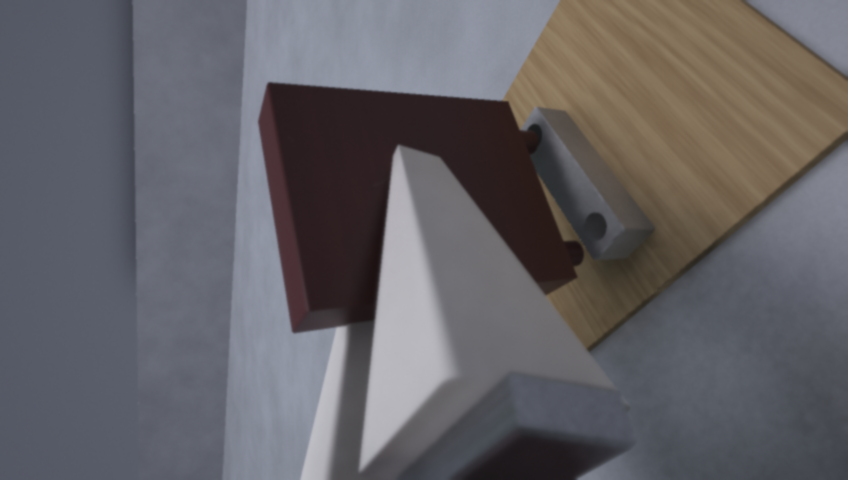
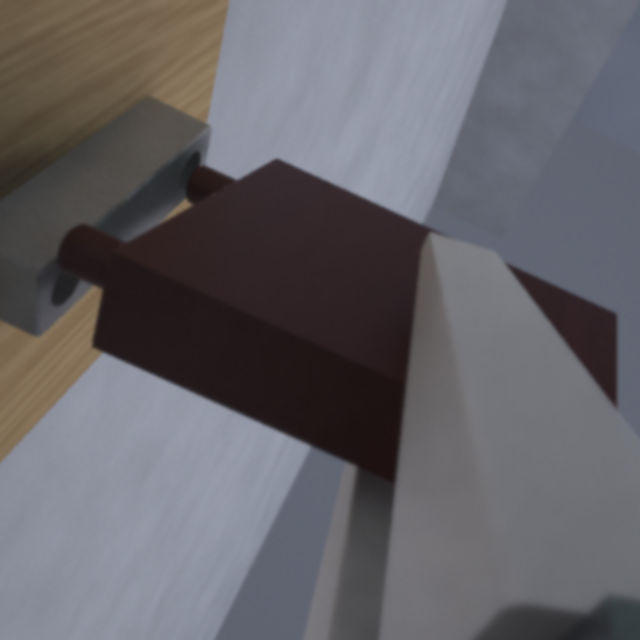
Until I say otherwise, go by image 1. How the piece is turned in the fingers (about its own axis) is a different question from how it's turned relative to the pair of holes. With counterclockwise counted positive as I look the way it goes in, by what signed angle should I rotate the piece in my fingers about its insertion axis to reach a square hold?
13.8°

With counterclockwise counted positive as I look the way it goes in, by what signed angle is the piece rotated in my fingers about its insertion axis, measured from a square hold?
-13.8°

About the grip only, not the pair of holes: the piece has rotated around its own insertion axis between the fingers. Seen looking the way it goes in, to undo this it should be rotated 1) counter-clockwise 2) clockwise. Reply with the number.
1

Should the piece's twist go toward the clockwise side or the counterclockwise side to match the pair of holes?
counterclockwise

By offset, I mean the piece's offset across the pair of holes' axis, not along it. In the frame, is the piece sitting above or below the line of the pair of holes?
Below

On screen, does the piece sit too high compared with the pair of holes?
No

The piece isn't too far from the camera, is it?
Yes, it is.

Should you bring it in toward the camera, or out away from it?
In toward the camera

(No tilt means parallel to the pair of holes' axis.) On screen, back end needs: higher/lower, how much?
Higher, 2.3°

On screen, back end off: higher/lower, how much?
Lower, 2.3°

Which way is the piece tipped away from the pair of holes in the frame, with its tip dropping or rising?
rising
